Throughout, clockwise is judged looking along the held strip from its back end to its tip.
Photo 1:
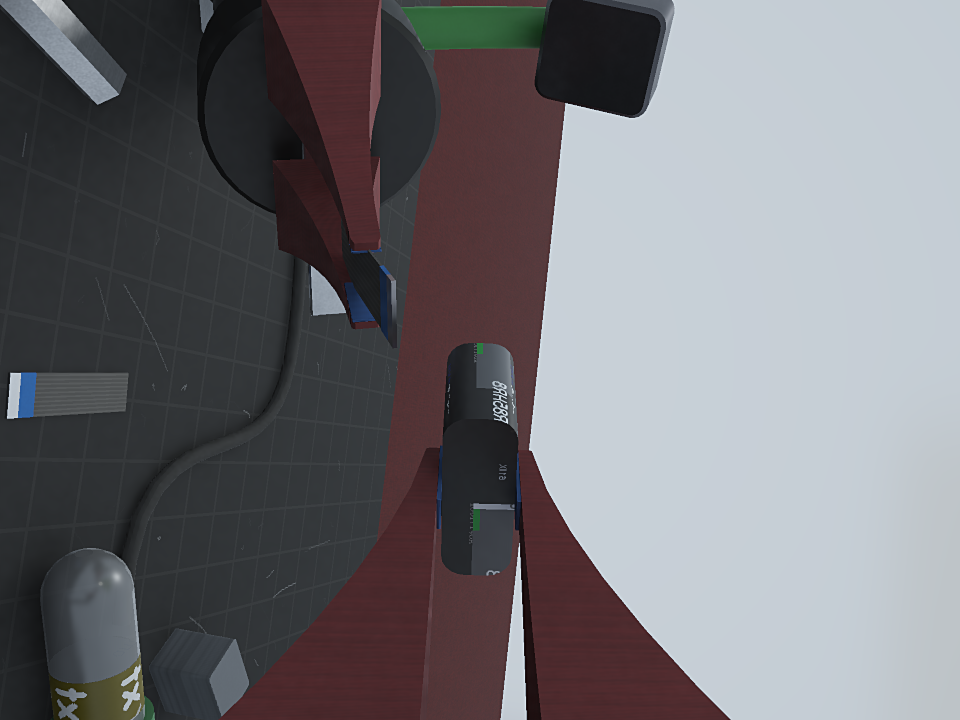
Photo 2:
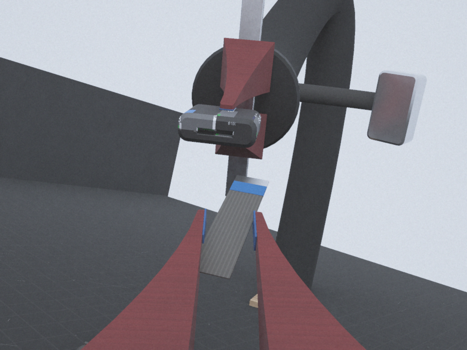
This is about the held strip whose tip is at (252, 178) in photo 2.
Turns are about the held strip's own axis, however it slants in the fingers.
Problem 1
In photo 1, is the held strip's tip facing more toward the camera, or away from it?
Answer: toward
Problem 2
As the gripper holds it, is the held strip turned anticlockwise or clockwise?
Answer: anticlockwise
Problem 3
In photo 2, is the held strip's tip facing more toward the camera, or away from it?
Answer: away
